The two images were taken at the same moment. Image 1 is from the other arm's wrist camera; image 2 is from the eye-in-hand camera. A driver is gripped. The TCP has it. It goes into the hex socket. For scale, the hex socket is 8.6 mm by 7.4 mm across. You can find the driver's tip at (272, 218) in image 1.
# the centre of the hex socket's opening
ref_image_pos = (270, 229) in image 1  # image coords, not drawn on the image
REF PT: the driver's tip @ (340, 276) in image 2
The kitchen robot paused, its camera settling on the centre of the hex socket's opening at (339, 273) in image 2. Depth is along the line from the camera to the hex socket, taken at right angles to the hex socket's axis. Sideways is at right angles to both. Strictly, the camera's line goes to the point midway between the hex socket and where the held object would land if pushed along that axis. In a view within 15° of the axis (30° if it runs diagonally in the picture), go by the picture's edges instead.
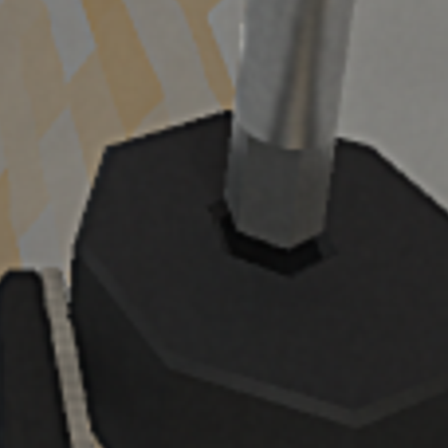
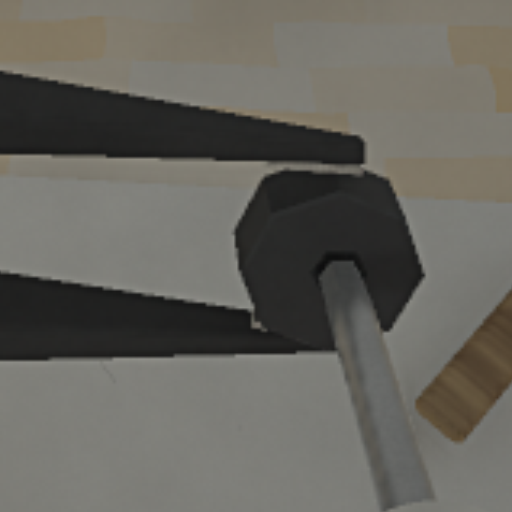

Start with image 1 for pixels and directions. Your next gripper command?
It's lined up and straight, so guide it straight in.
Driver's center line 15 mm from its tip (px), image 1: (291, 63)
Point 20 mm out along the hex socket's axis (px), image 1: (296, 22)
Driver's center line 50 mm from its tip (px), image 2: (394, 458)
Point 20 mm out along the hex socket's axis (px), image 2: (357, 334)
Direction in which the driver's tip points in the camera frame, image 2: [0.01, -0.41, 0.91]
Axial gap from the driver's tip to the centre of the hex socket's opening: 1.1 mm
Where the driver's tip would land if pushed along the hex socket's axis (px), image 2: (339, 273)
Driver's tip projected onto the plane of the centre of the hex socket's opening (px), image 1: (270, 229)
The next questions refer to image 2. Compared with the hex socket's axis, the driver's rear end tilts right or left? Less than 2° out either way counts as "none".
none
